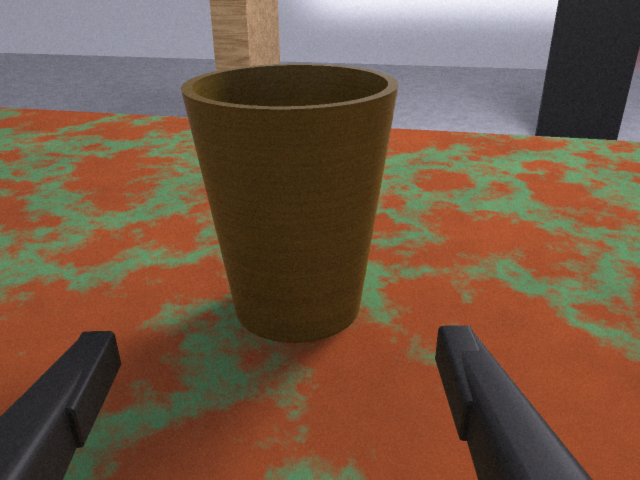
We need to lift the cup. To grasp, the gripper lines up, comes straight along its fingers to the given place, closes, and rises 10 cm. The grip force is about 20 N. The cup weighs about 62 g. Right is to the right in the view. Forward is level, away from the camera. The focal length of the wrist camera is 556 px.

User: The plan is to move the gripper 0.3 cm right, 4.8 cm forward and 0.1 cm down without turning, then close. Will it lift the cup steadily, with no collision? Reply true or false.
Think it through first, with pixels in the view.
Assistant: Open fingertips: (174, 258) and (416, 254)
Their height above the table: 4.3 cm
Way in: clear.
Between the pads: nothing. They close 0.4 cm short of it.
Answer: false
